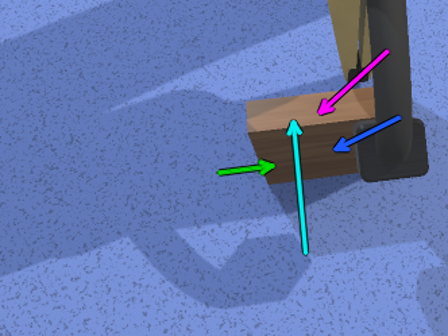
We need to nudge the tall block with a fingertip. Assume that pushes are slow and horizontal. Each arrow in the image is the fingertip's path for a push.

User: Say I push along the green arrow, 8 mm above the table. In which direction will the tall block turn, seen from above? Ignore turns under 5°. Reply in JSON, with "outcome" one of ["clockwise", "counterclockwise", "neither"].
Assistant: {"outcome": "neither"}
